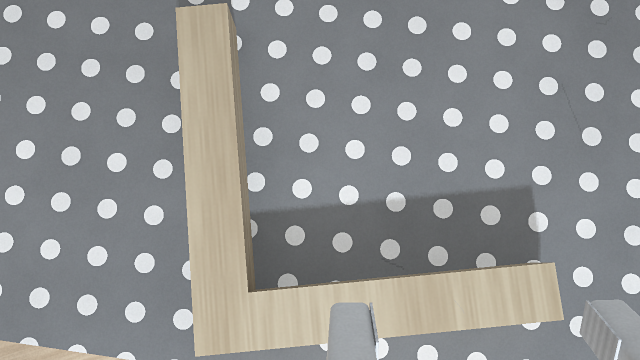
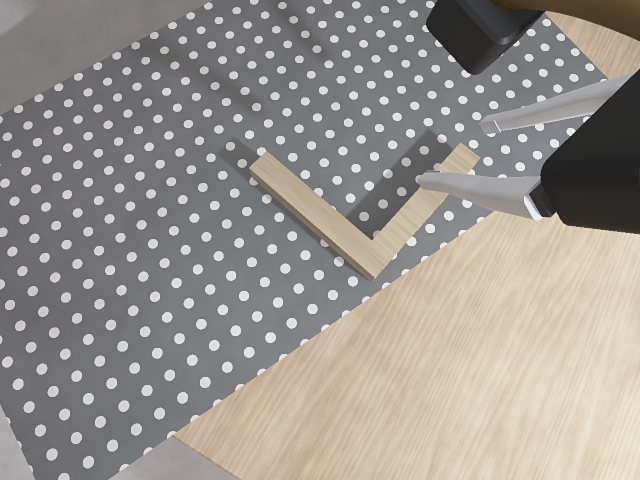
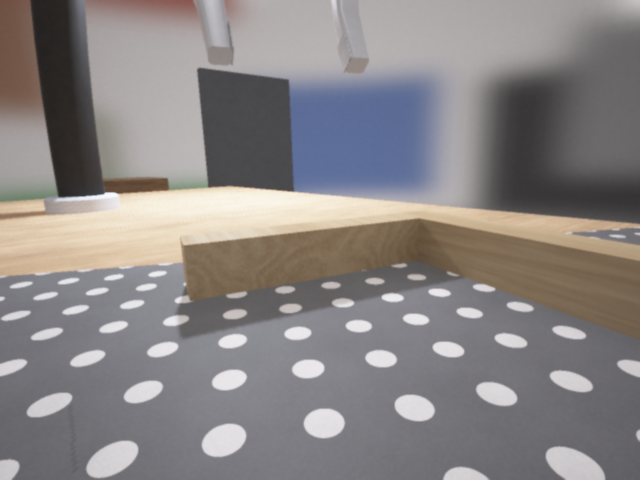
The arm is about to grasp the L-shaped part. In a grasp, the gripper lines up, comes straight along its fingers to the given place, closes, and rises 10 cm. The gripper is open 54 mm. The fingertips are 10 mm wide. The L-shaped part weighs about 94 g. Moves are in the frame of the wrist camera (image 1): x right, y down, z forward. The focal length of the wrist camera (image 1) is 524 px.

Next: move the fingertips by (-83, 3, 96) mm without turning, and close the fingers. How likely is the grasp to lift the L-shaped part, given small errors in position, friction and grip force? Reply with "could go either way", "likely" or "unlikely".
unlikely
